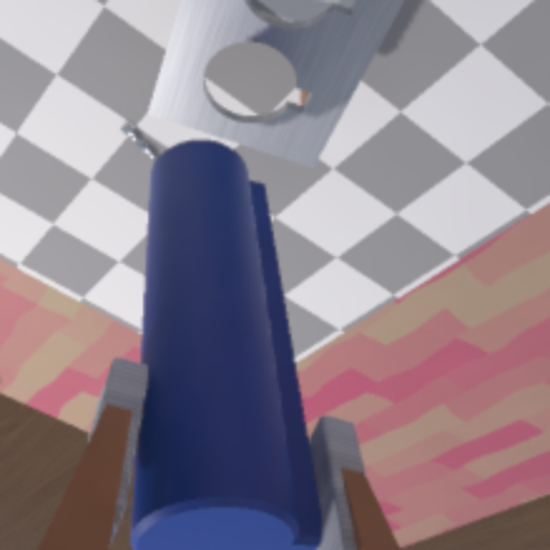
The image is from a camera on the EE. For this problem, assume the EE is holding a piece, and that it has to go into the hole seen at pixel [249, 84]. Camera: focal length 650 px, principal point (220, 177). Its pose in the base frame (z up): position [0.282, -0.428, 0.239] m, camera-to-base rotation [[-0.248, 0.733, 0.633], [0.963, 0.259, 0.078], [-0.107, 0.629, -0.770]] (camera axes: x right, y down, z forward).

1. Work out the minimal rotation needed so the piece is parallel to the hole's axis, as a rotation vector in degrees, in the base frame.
[8, 4, 0]
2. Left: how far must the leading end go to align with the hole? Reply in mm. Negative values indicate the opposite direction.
-10.9
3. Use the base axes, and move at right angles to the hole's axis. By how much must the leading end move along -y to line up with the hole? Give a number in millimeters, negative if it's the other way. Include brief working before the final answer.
Move right ≈ 10.9 mm, along [-0.11, 0.99, 0.00]
Move to the far side ≈ -19.1 mm, along [0.99, 0.11, 0.00]
y: 10.9 × 0.99 + -19.1 × 0.11 = 8.7 mm
Final answer: -8.7
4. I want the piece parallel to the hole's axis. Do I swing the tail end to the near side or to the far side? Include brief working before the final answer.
If it were straight, the piece would be seen about 40° from end-on
It's seen about 38° from end-on
Its tail end leans 40 - 38 = 2° to the near side, so its leading end points to the far side
Final answer: far side
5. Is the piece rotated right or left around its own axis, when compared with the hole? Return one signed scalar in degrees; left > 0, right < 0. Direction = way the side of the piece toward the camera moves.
0
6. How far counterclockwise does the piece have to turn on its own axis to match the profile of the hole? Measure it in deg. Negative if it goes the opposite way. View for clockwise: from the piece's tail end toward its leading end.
0
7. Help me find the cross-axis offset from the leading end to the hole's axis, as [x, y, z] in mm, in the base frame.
[-20.2, 8.7, 0.0]
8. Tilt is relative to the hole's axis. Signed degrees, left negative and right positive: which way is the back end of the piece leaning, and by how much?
+9°
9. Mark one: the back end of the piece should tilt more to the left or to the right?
left
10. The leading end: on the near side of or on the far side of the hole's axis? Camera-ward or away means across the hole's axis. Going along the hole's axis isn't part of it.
far side
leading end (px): (199, 177)
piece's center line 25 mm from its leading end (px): (201, 229)
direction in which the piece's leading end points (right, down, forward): [-0.05, -0.61, 0.79]
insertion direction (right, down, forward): [0.11, -0.63, 0.77]
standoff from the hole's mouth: 30.2 mm
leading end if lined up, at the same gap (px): (242, 136)
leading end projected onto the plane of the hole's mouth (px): (210, 124)
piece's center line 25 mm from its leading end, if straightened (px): (188, 231)
